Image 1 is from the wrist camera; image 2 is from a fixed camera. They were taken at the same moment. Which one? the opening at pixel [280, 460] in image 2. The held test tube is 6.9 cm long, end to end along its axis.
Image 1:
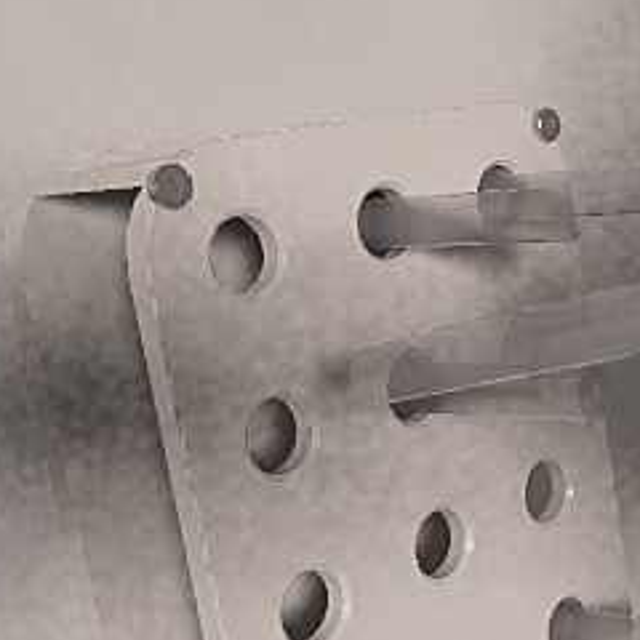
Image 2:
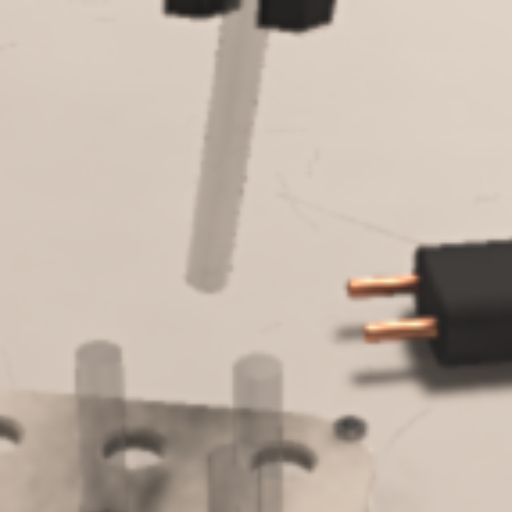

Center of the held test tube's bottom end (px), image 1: (369, 375)
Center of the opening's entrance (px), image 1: (249, 254)
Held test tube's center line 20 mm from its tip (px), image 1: (489, 350)
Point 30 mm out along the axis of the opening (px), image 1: (393, 248)
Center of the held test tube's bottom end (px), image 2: (206, 280)
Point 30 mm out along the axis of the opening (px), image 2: (281, 321)
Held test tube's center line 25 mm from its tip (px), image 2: (222, 170)
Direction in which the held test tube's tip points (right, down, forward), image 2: [-0.07, 0.78, 0.62]
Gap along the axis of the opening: 31.7 mm
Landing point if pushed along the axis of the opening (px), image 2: (207, 425)
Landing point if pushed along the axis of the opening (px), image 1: (215, 370)

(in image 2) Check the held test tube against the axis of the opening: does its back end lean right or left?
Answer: Right

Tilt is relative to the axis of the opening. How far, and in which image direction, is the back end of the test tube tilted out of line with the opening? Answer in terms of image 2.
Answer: 7° to the right

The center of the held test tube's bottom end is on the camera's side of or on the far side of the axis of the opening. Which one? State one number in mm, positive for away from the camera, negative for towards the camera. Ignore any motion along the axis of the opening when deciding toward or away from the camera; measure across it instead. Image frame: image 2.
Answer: 11.6

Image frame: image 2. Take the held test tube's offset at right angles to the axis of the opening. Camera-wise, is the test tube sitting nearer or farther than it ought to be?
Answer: farther

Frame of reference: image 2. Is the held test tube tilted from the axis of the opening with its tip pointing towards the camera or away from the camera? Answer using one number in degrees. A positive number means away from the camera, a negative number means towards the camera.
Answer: 8

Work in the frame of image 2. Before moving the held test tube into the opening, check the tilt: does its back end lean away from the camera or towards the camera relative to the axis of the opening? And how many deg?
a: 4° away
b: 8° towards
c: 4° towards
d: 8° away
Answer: b

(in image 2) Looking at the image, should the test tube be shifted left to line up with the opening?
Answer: No
